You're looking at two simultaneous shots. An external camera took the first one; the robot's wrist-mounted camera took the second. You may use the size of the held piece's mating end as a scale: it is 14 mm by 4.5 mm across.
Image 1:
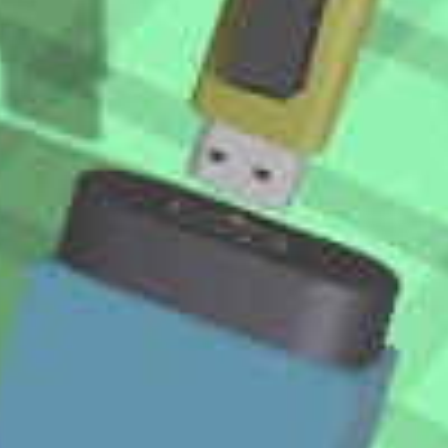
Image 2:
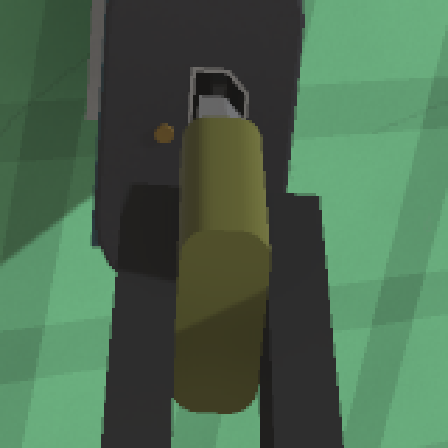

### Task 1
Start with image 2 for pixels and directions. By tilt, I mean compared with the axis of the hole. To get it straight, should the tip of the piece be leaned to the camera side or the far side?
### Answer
Lean it 2.4° to the camera side.
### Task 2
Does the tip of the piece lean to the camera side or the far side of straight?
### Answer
It leans to the far side, by 2.4°.
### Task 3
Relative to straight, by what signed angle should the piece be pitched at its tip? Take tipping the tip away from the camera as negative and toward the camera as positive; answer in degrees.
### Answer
+2.4°
